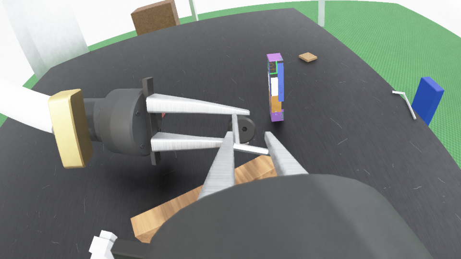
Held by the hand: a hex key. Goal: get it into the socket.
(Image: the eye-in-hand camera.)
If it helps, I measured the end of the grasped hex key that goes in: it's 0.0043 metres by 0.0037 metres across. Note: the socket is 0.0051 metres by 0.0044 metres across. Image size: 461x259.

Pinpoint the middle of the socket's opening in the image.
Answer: [244, 129]
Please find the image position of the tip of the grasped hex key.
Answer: [234, 115]
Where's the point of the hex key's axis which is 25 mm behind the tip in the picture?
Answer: [235, 125]
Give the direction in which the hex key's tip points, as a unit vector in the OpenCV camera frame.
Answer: [-0.01, -0.35, 0.93]
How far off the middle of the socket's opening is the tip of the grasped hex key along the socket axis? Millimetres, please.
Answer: Can't tell exactly at this size: roughly 0 to 17 mm. A closer look would help.
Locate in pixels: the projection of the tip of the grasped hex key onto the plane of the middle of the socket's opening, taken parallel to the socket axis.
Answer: [234, 111]
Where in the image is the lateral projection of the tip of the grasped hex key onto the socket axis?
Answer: [245, 134]
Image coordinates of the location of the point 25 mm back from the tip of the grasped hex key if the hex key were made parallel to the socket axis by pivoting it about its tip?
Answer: [235, 125]
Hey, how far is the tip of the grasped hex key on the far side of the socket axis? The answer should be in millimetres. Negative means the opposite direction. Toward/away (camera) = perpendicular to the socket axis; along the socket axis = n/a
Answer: -18.2
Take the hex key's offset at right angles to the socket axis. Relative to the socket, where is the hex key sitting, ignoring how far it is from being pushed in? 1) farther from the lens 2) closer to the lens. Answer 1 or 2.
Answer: 2
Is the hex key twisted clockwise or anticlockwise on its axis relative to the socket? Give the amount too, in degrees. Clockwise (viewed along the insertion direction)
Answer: Unclear from this view: somewhere between 48° clockwise and 5° anticlockwise. A closer look or another angle would help.
